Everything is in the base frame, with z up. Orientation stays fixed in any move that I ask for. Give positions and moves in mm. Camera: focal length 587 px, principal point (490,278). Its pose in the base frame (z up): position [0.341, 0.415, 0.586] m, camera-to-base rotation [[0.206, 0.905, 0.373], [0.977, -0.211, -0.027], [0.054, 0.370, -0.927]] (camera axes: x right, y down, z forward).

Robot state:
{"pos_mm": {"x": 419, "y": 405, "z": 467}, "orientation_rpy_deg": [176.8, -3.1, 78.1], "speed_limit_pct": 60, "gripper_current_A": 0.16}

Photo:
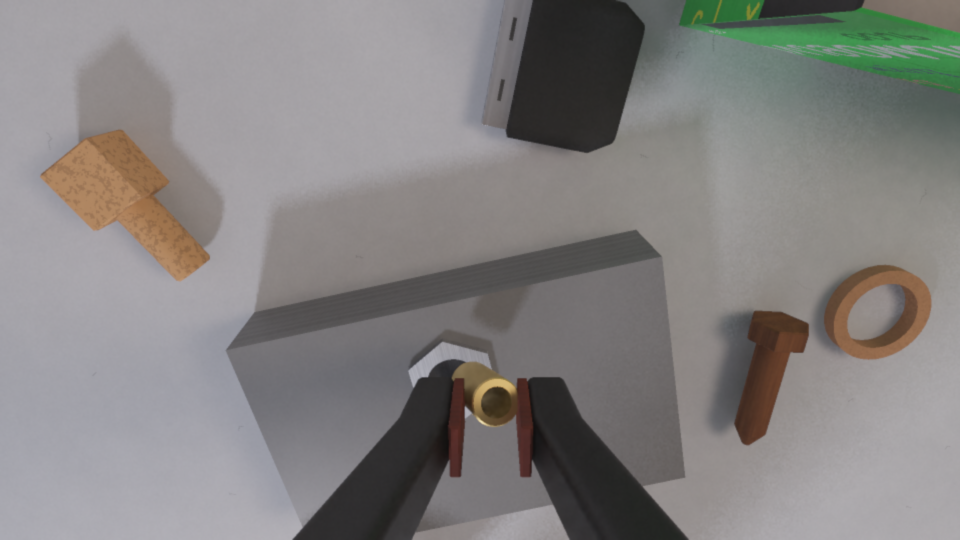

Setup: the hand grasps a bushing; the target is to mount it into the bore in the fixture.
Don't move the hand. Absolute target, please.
{"x": 419, "y": 405, "z": 467}
